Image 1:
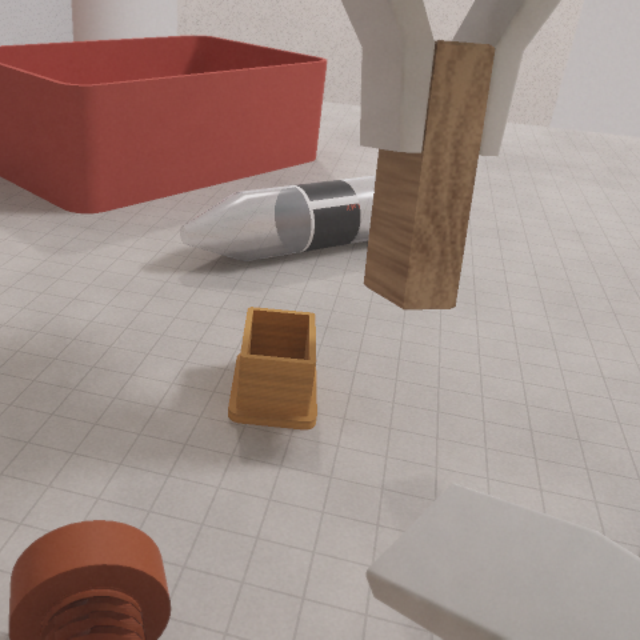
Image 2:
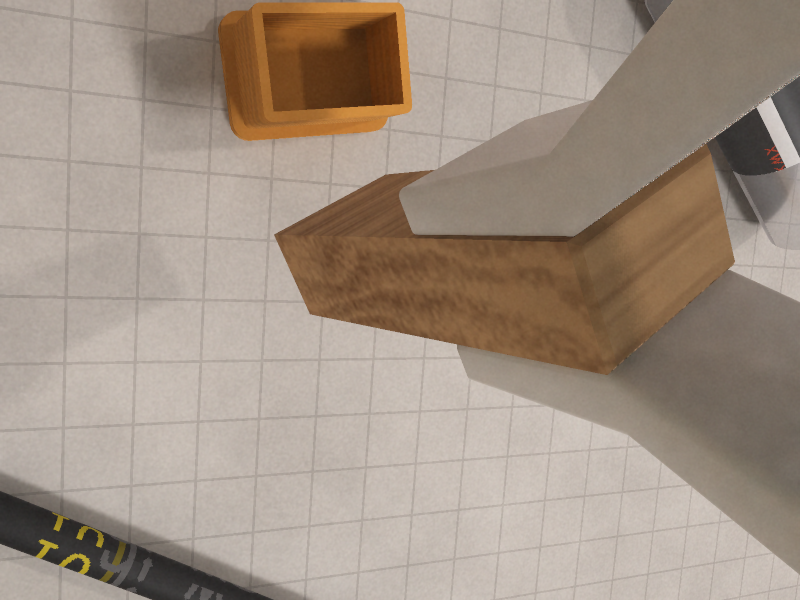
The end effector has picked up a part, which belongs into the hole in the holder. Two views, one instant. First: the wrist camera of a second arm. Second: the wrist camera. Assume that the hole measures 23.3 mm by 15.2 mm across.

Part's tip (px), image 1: [406, 297]
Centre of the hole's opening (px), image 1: [279, 333]
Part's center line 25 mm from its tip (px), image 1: [421, 189]
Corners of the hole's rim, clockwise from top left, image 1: [253, 309], [309, 315], [309, 360], [246, 354]
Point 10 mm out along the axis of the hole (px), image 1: [283, 298]
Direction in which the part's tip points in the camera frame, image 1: [-0.05, 0.96, 0.29]
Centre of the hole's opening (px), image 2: [336, 60]
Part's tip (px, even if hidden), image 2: [346, 242]
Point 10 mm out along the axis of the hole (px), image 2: [357, 50]
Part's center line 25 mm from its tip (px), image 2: [452, 246]
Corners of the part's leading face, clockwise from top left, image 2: [277, 236], [381, 181], [406, 247], [309, 307]
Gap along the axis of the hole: 16.9 mm
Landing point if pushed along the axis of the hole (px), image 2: [312, 235]
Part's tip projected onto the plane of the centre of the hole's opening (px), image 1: [394, 359]

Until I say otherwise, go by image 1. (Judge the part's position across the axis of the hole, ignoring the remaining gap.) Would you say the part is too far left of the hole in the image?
No

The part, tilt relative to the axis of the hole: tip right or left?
Right

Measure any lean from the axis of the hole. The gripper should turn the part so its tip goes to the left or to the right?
So the tip goes to the left.

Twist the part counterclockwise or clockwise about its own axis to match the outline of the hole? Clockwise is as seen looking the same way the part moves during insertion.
Clockwise

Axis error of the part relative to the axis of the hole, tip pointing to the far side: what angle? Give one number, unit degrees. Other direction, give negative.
-12

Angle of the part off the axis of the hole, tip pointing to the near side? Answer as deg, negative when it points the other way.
12

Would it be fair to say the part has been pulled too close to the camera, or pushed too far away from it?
pulled

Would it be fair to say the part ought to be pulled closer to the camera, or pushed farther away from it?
pushed
